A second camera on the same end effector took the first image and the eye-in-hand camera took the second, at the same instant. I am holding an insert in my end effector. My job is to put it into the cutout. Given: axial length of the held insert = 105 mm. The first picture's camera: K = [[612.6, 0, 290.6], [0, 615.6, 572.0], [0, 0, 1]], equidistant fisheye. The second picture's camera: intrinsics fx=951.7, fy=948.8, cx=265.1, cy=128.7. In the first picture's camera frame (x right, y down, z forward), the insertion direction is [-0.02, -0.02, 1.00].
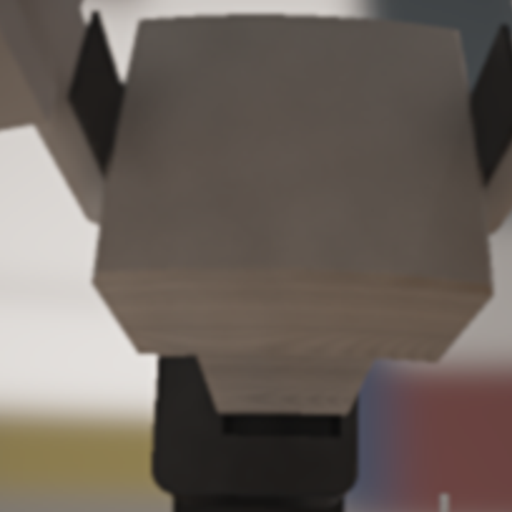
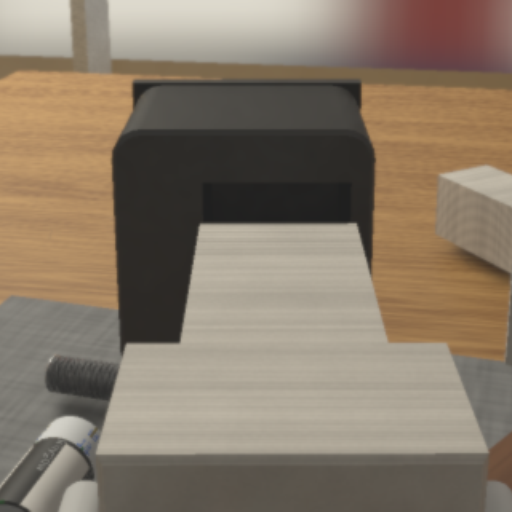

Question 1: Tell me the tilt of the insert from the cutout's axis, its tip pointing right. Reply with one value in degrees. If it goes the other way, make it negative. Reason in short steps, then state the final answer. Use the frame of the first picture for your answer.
Tip at [283, 352]
50 mm back along its center line: [287, 280]
If it were straight, that would be at [286, 280]
The difference has a component of 1.3 px right
At about 4.57 px/mm, that's 1.3 / 4.57 = 0.3 mm
Its back end leans asin(0.3 / 50) = 0° that way
Answer: 0
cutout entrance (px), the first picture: [282, 379]
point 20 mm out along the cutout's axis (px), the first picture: [283, 360]
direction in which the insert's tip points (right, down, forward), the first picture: [-0.03, -0.02, 1.00]
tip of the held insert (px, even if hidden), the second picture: [277, 293]
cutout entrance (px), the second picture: [276, 251]
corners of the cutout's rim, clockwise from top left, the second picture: [202, 182], [351, 182], [348, 317], [204, 317]
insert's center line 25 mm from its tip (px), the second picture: [279, 342]
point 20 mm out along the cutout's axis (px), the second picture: [277, 283]
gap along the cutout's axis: 26.5 mm
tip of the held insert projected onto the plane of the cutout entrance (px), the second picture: [276, 250]
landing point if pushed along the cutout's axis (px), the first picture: [282, 378]
